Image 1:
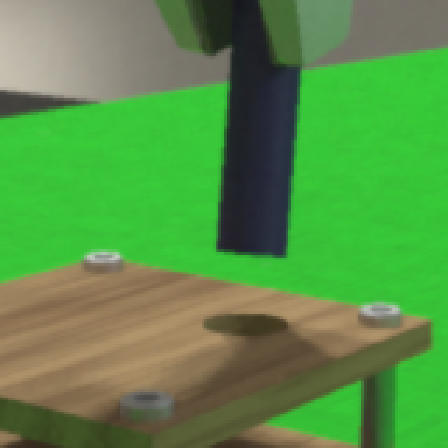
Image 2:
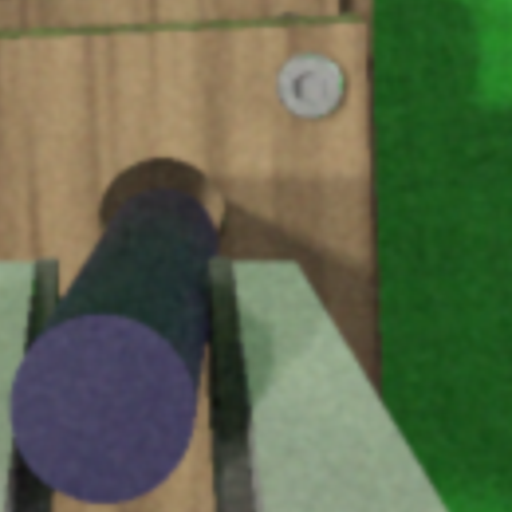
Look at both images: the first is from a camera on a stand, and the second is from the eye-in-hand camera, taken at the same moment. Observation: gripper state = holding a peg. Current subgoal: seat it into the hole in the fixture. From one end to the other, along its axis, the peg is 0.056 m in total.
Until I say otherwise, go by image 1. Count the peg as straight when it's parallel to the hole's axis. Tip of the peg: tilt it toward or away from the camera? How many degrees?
Away, 10.4°

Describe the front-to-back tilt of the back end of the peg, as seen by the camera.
Leaning away from the camera

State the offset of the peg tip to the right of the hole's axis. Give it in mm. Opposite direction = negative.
1

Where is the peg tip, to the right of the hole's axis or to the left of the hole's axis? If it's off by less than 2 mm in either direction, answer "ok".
ok

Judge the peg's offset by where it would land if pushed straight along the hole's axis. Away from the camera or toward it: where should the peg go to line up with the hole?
Toward it

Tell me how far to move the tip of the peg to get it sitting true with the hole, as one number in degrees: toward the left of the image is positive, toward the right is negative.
-4.1°

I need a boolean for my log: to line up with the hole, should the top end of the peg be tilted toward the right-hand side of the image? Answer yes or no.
no
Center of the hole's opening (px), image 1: x=245, y=324
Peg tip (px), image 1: x=251, y=253
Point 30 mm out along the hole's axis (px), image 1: x=247, y=111
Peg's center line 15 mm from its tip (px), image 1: x=259, y=146
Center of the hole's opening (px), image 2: x=162, y=219
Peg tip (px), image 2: x=162, y=244
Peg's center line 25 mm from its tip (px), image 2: x=142, y=298
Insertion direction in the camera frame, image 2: [0.02, -0.14, 0.99]
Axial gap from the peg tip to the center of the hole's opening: 10 mm
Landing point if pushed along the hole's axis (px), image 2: x=162, y=208
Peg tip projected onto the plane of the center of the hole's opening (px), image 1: x=250, y=322
